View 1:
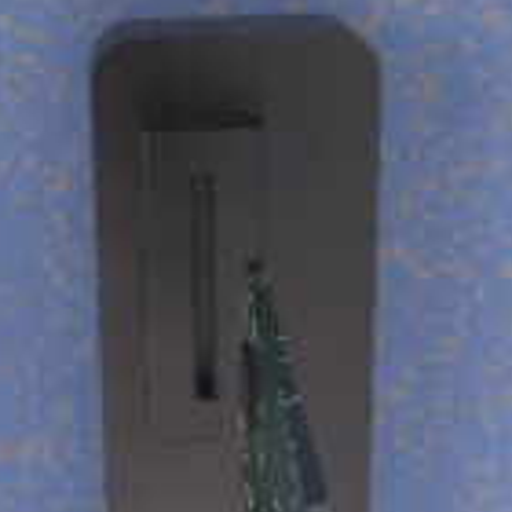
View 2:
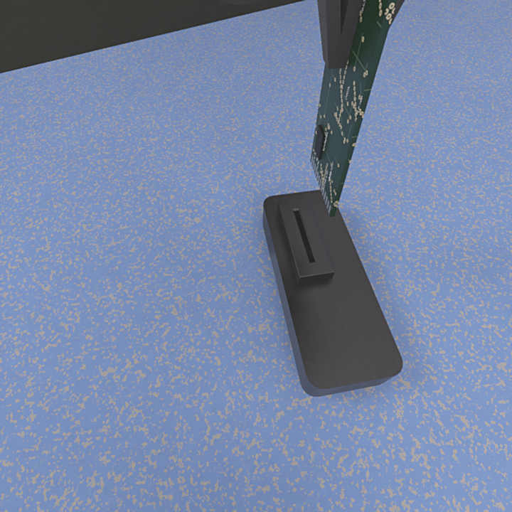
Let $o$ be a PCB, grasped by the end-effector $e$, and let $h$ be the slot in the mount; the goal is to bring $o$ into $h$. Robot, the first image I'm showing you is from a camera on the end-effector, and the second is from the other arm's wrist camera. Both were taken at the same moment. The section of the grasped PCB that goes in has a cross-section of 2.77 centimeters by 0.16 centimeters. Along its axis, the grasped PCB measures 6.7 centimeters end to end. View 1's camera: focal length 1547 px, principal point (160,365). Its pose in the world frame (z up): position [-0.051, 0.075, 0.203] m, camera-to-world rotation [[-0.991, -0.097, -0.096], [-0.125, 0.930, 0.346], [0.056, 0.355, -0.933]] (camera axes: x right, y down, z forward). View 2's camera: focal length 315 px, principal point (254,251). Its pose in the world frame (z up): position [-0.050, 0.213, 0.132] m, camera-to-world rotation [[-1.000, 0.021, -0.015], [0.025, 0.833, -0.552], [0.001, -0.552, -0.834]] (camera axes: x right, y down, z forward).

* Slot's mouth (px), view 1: (206,290)
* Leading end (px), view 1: (248,384)
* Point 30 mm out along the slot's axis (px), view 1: (229,378)
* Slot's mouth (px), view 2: (304,233)
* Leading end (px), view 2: (321,187)
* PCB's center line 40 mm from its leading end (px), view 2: (345,72)
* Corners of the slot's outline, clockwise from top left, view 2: (294,209), (298,209), (315,260), (310,261)
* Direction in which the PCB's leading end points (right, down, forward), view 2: [0.03, 0.54, 0.84]
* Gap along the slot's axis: 0.0290 m
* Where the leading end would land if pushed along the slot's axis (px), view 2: (309,235)
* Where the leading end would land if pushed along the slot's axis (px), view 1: (223,298)
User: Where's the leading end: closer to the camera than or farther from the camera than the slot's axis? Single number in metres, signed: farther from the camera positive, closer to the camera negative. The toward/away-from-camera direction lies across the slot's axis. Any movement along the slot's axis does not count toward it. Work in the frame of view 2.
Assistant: -0.0002
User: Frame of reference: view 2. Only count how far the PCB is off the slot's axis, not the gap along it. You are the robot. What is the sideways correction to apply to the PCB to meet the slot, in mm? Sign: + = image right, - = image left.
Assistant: -2.4 mm
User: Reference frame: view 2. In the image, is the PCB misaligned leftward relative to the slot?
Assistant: No
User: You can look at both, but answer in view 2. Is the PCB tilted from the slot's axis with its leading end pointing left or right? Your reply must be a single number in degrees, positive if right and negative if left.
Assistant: 1
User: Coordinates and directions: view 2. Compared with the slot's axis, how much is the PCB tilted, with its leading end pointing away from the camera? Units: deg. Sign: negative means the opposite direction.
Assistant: 1
